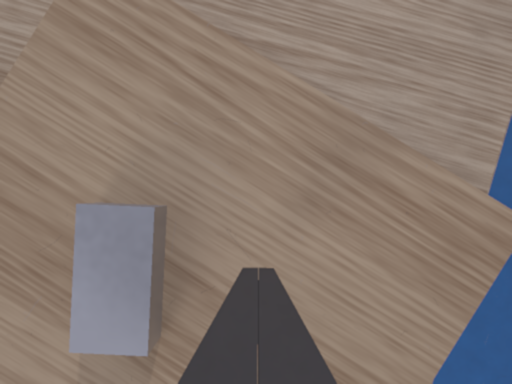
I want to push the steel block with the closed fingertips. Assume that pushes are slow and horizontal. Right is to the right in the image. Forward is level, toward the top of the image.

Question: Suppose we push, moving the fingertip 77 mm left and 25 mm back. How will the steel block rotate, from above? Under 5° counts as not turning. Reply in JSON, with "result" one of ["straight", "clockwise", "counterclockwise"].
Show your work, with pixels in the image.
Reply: The push goes from (258, 273) to (86, 330).
In the image, it goes mostly left.
The center of mass is at (121, 274).
The push's line passes below the center of mass.
Pushing left, below the center of mass, turns it clockwise.
Answer: {"result": "clockwise"}
